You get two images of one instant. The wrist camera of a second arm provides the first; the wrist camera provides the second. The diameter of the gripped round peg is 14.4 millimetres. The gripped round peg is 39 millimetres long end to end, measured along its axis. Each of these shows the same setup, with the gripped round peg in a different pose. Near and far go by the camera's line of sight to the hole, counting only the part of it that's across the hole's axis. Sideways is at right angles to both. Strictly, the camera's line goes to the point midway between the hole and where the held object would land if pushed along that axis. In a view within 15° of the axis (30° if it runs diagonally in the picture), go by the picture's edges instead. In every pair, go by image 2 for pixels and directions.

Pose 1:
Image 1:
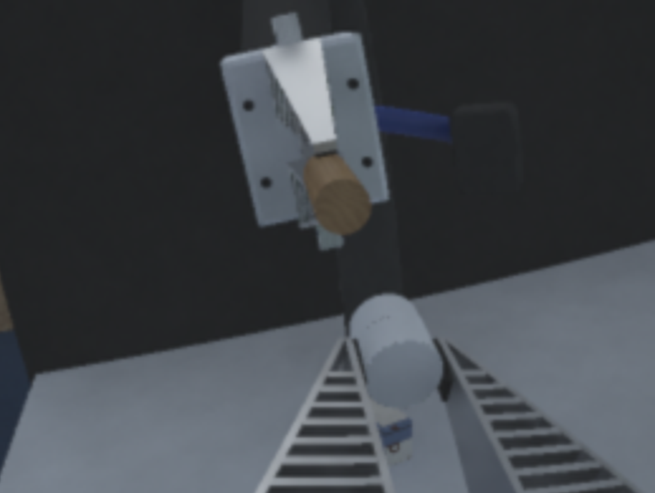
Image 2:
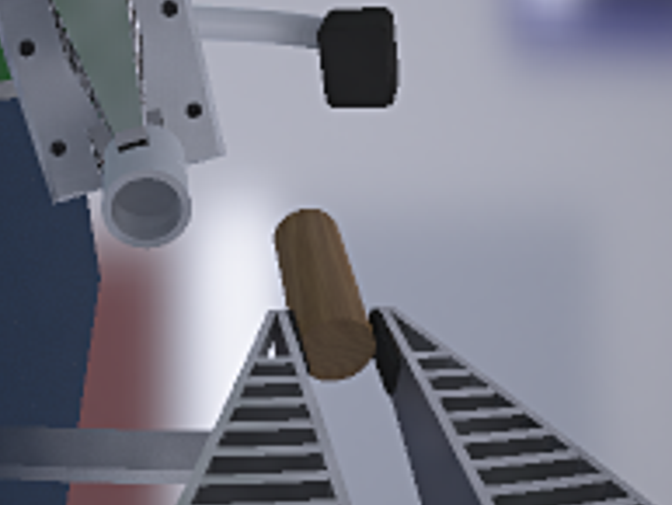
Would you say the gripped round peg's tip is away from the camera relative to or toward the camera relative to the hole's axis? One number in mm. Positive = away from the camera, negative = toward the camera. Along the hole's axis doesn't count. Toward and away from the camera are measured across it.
14
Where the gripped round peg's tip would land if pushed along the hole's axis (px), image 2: [304, 231]

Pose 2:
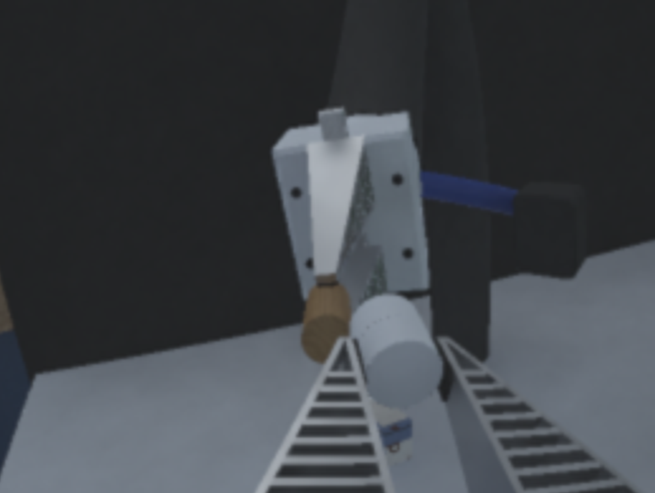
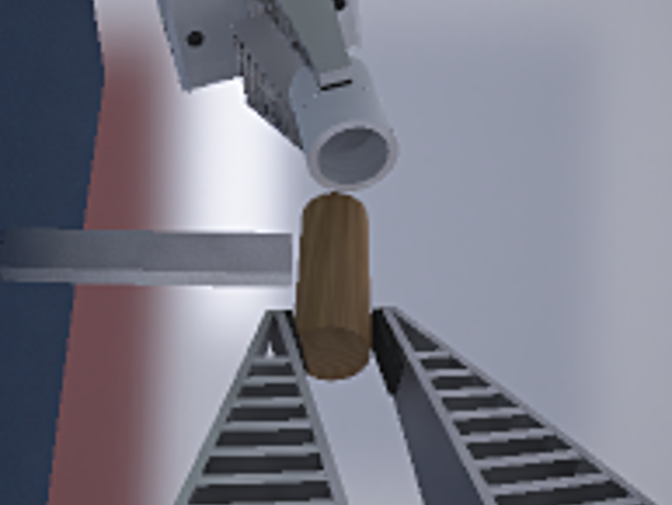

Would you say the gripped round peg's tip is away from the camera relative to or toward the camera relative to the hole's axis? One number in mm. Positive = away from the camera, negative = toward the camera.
14
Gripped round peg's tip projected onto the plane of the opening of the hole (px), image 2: [333, 213]

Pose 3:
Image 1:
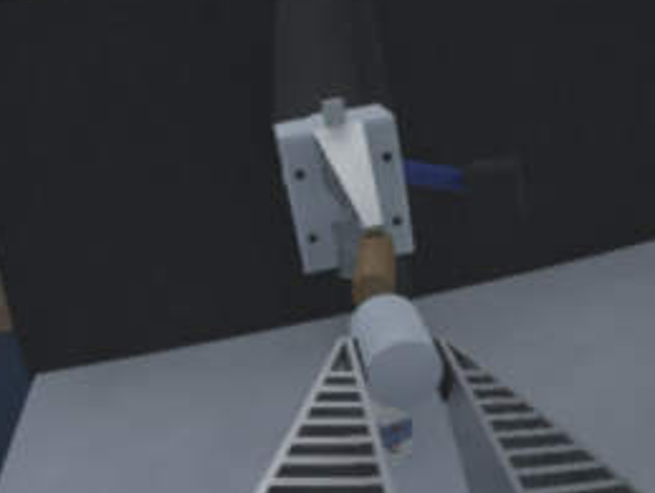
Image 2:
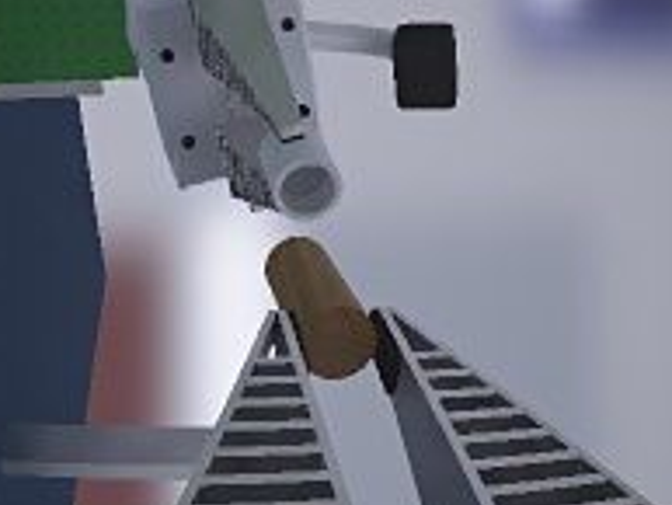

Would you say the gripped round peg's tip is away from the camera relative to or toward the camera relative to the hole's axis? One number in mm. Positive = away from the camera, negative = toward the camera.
-7
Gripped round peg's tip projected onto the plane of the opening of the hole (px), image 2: [268, 180]

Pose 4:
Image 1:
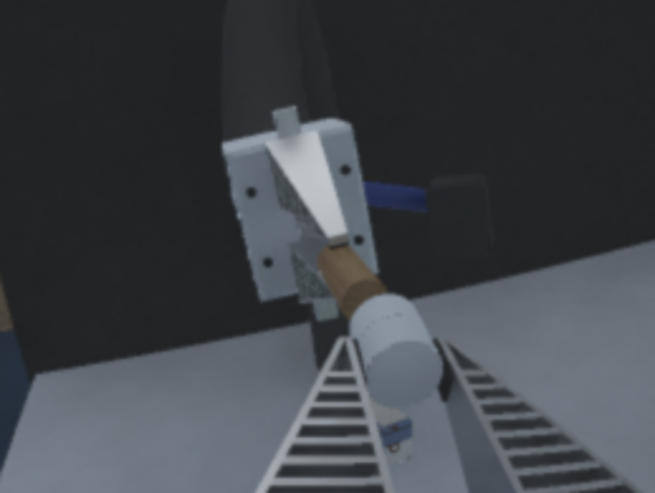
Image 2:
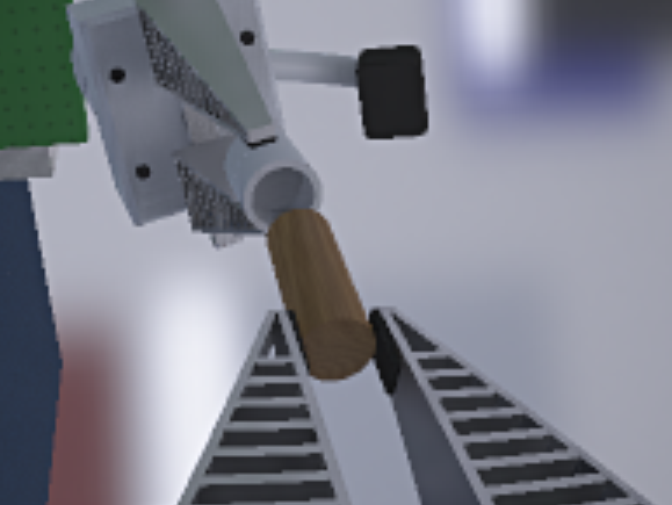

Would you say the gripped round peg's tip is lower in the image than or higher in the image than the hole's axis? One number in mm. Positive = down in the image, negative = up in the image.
3
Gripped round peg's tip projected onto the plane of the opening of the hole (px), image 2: [281, 208]

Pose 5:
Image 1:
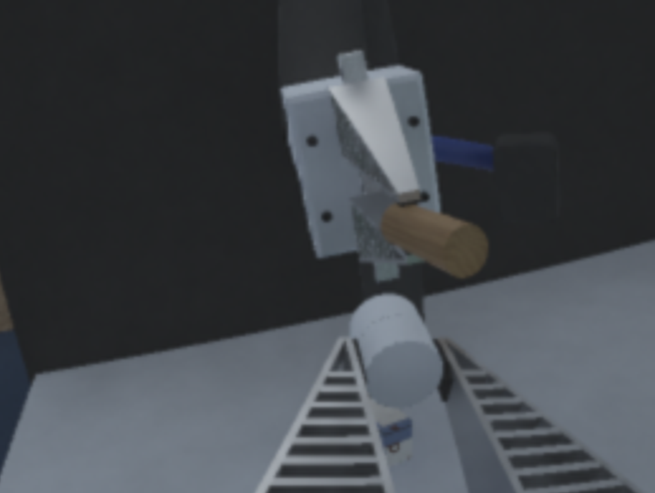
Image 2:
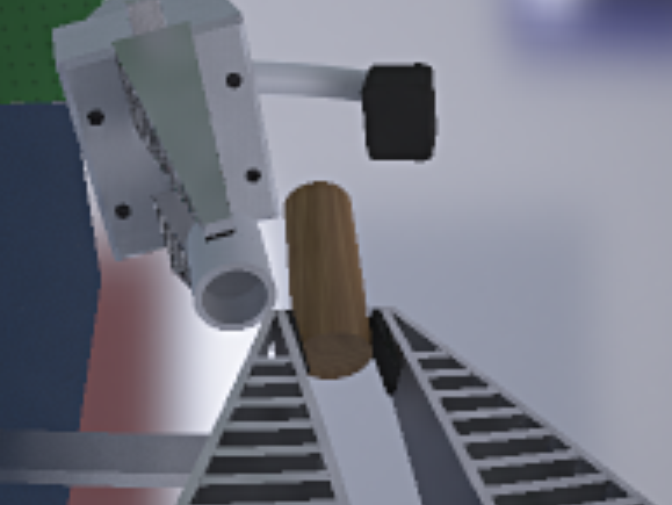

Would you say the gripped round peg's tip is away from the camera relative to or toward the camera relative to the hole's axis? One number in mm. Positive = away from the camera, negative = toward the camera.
-19
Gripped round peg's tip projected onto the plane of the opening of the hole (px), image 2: [315, 201]

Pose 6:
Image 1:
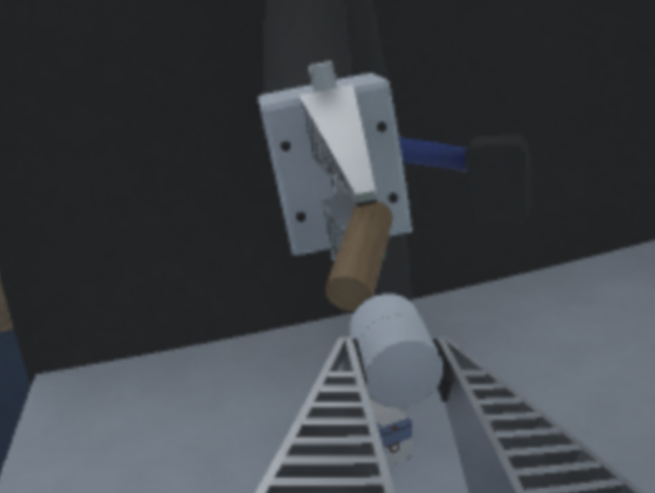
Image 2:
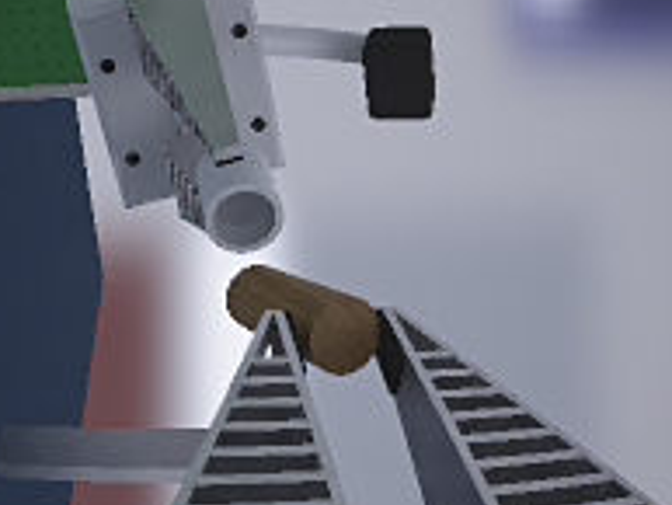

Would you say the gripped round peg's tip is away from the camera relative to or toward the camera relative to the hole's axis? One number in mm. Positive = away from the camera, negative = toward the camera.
6
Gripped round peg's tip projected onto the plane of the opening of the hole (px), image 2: [243, 243]
